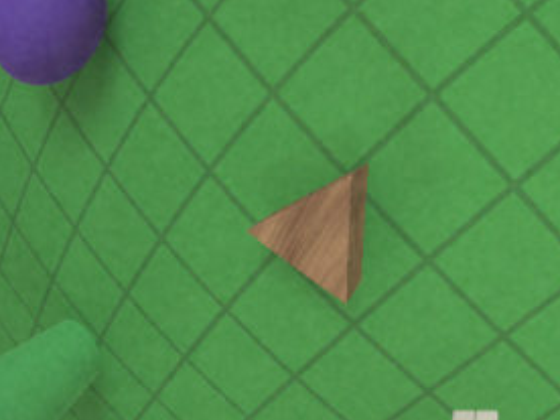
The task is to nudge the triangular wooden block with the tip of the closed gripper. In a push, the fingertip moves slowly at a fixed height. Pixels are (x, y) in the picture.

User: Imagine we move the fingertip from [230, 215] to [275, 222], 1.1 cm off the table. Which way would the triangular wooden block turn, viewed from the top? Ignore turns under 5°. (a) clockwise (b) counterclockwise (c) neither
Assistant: c
